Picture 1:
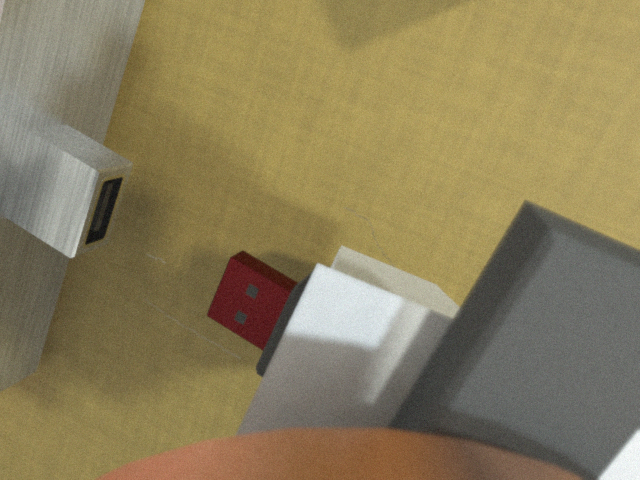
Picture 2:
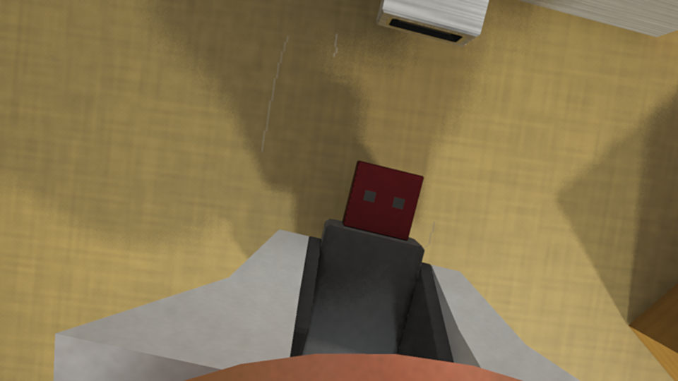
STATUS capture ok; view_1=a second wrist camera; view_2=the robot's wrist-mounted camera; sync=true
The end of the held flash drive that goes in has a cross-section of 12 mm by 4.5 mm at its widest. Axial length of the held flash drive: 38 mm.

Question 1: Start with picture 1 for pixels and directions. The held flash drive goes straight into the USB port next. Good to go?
Yes. It's lined up and straight, so slide it straight in.
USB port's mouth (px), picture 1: (103, 210)
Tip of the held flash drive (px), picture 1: (223, 282)
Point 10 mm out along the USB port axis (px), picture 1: (150, 238)
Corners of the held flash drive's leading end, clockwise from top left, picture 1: (229, 256), (242, 249), (218, 306), (205, 316)
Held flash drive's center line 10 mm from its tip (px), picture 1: (274, 313)
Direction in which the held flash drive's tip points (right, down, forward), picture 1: [-0.85, -0.49, 0.18]
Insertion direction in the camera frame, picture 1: [-0.86, -0.48, 0.18]
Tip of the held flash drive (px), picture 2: (390, 168)
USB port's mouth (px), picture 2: (425, 30)
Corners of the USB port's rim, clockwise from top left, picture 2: (392, 17), (463, 36), (455, 42), (388, 24)
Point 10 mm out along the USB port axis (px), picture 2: (411, 85)
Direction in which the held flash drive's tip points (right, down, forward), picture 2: [0.24, -0.97, -0.06]
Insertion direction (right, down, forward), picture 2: [0.24, -0.97, -0.06]
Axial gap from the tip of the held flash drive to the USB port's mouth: 25 mm
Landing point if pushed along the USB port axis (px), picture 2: (424, 30)
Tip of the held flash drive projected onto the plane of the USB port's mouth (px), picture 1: (104, 210)
